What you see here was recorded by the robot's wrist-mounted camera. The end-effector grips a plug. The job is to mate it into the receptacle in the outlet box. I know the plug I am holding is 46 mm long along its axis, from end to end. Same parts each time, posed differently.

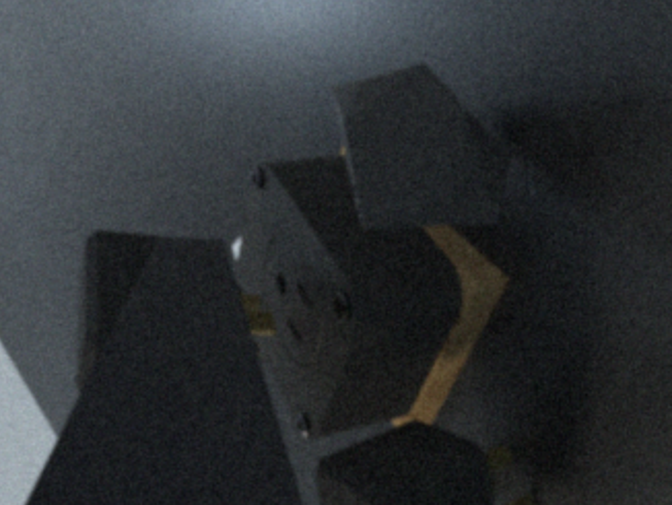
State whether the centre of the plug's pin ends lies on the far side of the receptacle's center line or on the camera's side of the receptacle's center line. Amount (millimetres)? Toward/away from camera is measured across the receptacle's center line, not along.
5 mm to the far side
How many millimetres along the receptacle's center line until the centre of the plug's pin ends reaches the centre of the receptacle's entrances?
7 mm

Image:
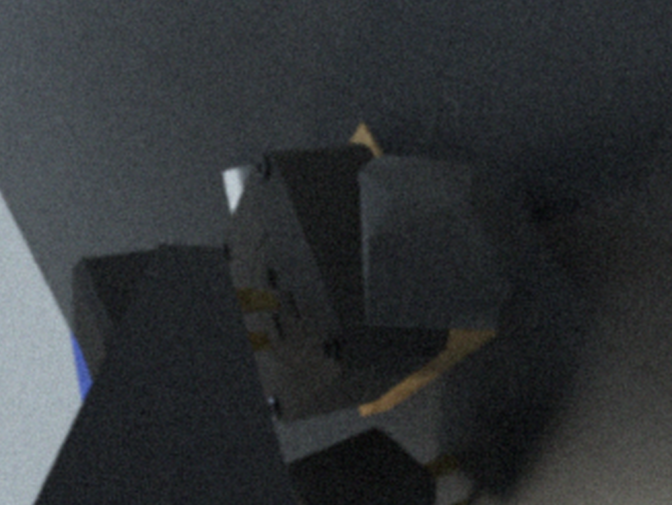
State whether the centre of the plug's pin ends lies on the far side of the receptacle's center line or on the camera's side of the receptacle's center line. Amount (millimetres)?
6 mm to the far side
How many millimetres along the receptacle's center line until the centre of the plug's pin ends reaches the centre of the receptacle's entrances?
3 mm

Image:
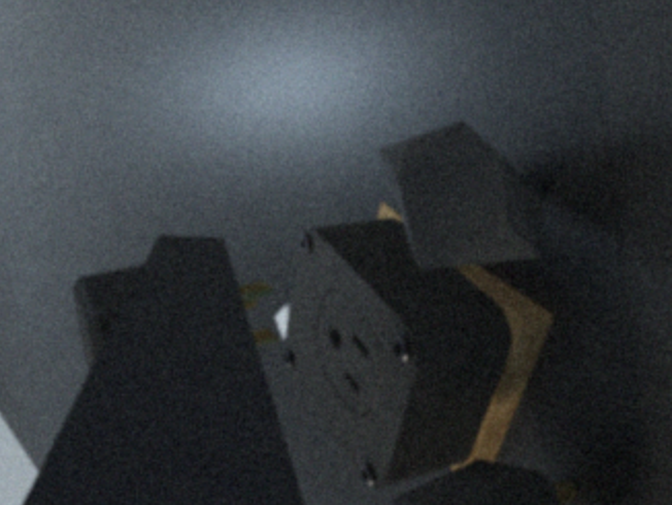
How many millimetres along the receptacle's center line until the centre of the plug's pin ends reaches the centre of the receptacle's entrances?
22 mm
